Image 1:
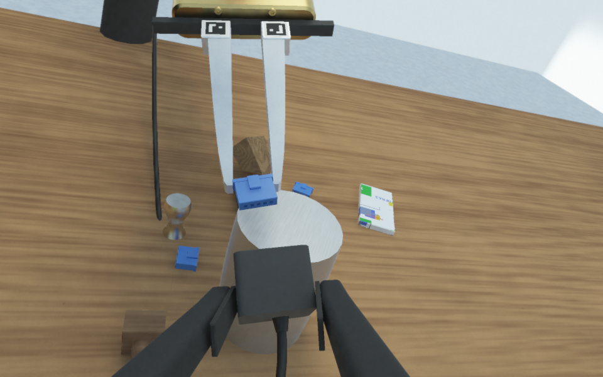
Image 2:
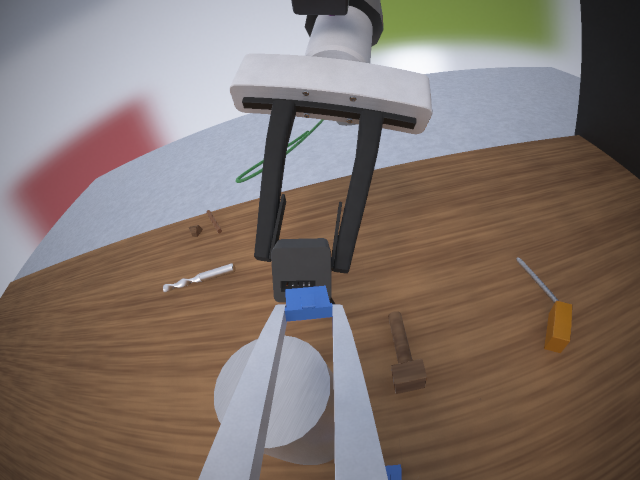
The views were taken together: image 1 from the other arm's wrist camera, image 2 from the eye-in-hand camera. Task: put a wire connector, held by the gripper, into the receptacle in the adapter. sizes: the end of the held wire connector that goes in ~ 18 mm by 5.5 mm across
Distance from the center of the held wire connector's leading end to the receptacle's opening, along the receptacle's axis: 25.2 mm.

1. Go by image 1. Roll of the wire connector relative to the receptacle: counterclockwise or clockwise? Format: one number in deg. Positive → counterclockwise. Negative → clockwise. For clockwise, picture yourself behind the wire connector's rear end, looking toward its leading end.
1
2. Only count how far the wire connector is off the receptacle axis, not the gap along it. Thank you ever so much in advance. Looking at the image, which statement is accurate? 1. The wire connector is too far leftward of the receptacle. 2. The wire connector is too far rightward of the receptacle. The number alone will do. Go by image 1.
1
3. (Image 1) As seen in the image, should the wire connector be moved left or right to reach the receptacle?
Right
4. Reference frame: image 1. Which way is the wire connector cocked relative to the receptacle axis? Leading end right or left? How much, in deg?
Right, 7 deg
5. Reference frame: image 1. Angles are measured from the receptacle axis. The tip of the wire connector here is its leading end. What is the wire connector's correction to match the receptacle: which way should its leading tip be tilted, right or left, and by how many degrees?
Left, 7 degrees
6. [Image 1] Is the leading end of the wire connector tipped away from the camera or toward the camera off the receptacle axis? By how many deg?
Toward, 17 deg
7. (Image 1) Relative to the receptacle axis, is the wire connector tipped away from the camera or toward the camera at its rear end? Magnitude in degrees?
Away, 17 deg
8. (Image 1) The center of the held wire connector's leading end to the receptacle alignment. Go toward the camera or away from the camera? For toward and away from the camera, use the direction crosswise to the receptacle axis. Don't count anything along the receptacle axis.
Away
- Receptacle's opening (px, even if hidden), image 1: (274, 259)
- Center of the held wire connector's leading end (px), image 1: (258, 204)
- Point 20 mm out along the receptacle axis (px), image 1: (269, 218)
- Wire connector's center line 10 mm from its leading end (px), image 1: (254, 188)
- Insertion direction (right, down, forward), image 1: [0.13, 0.92, -0.38]
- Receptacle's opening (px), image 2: (298, 286)
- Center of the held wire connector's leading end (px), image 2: (305, 291)
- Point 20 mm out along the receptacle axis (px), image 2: (296, 300)
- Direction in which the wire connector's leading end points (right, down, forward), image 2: [-0.13, -0.46, 0.88]
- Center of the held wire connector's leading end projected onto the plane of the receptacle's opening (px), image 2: (306, 275)
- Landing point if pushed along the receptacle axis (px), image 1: (263, 257)
